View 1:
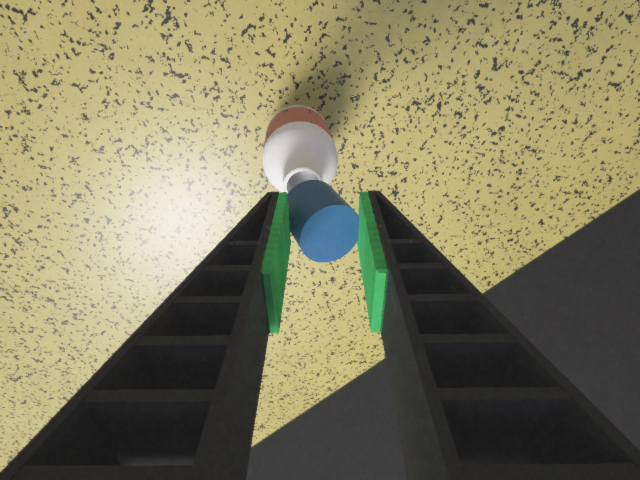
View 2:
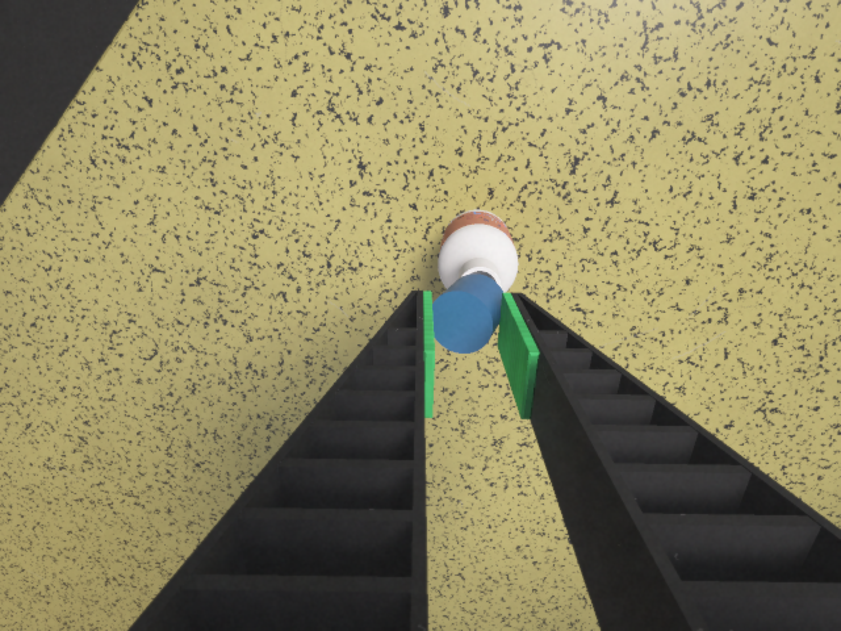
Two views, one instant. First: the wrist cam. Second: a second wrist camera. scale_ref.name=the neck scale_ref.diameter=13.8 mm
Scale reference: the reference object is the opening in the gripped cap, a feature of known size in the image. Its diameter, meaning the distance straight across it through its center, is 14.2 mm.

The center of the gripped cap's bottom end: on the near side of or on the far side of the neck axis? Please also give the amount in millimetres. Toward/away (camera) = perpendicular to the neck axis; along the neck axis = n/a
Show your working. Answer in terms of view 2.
View 2: leading end at [476, 302], neck at [479, 287]
View 1: leading end at [309, 206], neck at [303, 187]
Let g be the gap along the axis, d the offset away from view 2's camera, and s the offset to the right in view 2
s ≈ -1.1 mm
In view 2 it looks 4.3 mm out along the axis: 0.34 g + 0.94 d + 0.01 s = 4.3
In view 1 it looks 6.1 mm out along the axis: 0.41 g - 0.91 d + 0.07 s = 6.1
Solving: g = 14.0 mm, d = -0.5 mm
So: Near side, 0.5 mm
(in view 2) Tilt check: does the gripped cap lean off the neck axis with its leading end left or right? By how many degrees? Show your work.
Leading end at [476, 302]
10 mm back along its center line: [467, 314]
If it were straight, that would be at [477, 315]
The difference has a component of 10.3 px left
At about 3.63 px/mm, that's 10.3 / 3.63 = 2.8 mm
Its tail end leans asin(2.8 / 10) = 16° that way, so its leading end points right
So: Right, 16°
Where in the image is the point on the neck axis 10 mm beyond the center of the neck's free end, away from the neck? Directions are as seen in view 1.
[304, 200]
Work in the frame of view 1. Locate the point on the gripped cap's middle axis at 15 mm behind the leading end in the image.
[328, 231]
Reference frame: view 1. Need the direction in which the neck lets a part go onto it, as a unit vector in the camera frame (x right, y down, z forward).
[-0.08, -0.54, 0.84]
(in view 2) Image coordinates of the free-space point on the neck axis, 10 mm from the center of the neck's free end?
[480, 298]
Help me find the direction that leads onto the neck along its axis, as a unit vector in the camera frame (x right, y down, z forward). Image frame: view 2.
[0.09, -0.39, 0.92]
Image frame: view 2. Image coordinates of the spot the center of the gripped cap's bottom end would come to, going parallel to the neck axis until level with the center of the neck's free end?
[475, 286]
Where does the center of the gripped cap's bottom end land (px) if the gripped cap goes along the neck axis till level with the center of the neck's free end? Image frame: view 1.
[307, 187]
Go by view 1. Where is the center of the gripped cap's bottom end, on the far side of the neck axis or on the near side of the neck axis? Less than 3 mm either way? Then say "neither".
neither
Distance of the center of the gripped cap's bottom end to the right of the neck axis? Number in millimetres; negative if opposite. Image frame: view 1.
1.2
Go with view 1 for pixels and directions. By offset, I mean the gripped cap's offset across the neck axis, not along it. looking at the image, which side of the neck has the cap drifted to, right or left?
right
